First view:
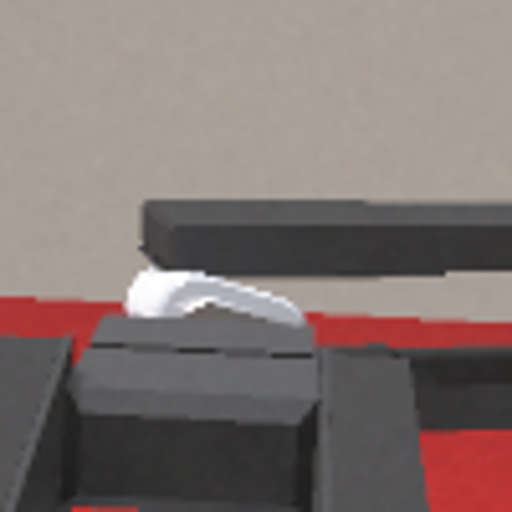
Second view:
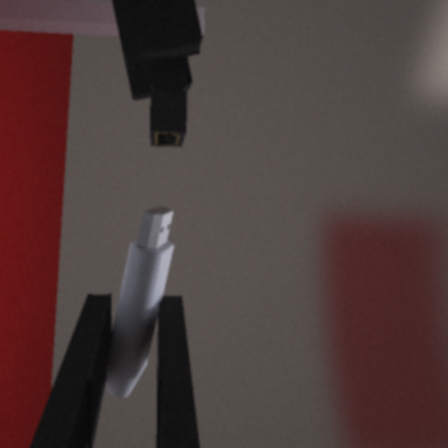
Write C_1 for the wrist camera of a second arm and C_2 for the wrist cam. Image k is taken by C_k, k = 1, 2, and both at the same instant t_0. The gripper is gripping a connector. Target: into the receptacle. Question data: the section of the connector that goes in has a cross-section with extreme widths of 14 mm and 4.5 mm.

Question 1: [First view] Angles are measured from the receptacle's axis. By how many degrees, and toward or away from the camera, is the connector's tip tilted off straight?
12 degrees, toward the camera.
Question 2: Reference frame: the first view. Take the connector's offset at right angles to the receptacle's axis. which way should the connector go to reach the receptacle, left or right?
left
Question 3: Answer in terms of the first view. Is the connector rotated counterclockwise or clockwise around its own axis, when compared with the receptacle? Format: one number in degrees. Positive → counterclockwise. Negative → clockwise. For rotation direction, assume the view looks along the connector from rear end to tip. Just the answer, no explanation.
15
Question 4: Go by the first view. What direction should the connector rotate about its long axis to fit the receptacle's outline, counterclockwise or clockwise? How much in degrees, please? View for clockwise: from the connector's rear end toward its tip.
15° clockwise
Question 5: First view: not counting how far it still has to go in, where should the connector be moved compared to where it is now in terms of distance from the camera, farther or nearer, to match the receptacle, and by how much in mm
nearer, 0.9 mm
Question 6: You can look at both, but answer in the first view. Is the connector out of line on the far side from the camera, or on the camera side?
On the far side from the camera, 0.9 mm.
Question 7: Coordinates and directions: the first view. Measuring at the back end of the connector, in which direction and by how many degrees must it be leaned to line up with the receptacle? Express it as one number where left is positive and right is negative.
-10°
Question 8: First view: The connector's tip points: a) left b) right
b
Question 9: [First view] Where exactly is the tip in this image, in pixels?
[248, 333]
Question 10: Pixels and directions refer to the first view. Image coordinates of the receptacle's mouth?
[207, 369]
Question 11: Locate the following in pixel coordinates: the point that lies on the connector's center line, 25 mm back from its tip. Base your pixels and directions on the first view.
[212, 320]
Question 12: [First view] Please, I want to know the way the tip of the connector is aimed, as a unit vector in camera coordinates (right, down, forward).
[0.21, -0.11, -0.97]
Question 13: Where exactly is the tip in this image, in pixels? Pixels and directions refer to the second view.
[160, 210]
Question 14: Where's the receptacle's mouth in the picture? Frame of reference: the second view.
[167, 139]
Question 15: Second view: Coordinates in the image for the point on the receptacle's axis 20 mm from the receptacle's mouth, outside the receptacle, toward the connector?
[165, 215]
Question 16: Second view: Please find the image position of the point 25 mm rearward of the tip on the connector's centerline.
[140, 300]
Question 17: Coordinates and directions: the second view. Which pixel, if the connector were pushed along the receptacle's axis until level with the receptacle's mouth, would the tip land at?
[162, 136]
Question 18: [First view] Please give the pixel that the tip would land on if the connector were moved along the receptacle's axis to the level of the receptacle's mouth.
[241, 385]
